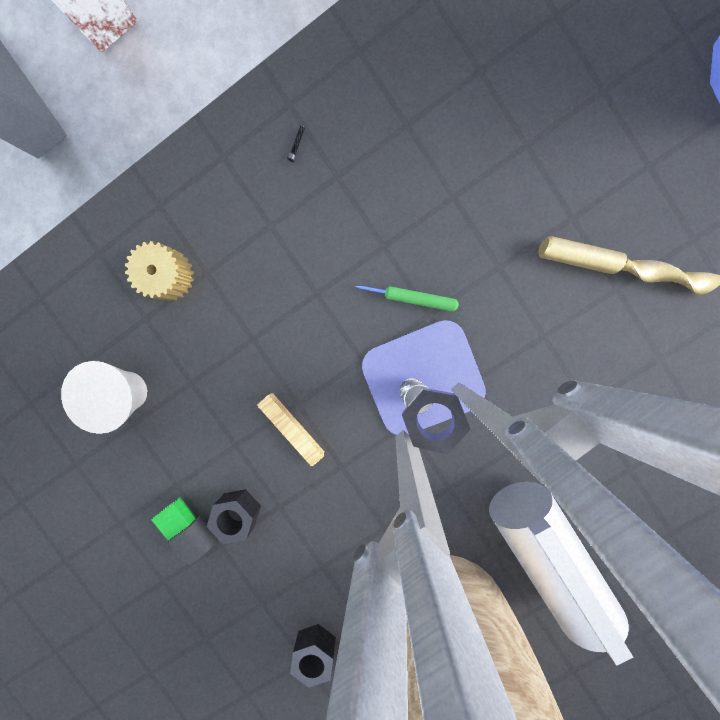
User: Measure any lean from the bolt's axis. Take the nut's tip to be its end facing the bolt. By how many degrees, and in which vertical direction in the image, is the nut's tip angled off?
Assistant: 6° down
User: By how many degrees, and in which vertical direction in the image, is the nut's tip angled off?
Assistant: 6° down
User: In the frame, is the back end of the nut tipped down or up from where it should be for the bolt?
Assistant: up
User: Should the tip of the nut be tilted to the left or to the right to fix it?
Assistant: The tip should be tilted to the left.
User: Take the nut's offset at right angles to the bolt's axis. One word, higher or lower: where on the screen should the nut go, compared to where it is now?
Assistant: higher
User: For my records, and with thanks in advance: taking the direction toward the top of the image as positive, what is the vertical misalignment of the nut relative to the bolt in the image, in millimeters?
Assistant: -5.9 mm
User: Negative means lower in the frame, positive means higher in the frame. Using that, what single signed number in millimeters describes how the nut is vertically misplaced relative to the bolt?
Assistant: -5.9 mm
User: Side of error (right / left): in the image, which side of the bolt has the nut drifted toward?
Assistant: Right
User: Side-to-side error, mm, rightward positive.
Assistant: 5.6 mm
